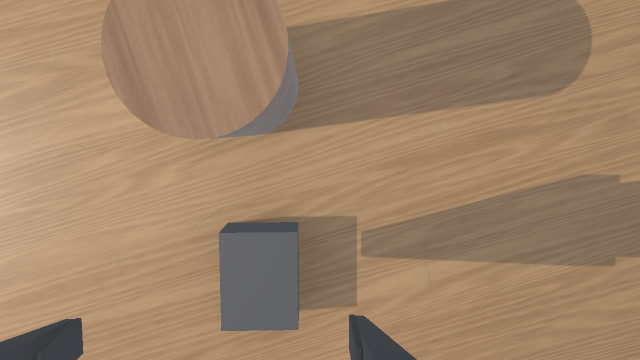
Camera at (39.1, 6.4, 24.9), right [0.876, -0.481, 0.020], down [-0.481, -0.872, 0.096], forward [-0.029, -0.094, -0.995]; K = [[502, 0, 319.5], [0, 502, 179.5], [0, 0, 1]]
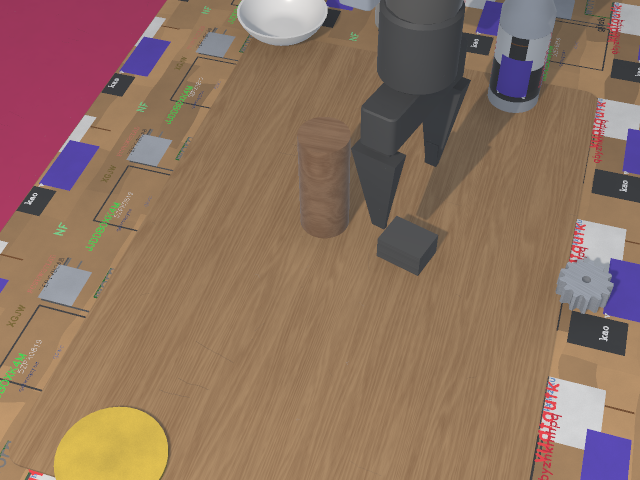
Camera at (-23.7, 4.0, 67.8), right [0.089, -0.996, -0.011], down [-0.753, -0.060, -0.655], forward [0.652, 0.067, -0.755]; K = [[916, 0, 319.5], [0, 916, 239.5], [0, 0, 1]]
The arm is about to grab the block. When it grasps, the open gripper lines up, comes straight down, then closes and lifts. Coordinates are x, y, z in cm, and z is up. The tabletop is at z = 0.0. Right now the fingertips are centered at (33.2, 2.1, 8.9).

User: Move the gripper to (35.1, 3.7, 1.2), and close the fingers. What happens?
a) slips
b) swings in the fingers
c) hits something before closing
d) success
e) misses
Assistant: d

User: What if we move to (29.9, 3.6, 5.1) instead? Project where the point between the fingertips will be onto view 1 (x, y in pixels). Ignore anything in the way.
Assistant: (145, 301)

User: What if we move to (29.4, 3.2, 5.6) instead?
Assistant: (134, 320)

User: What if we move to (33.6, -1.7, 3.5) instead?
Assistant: (290, 350)

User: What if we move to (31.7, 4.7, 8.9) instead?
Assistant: (135, 287)
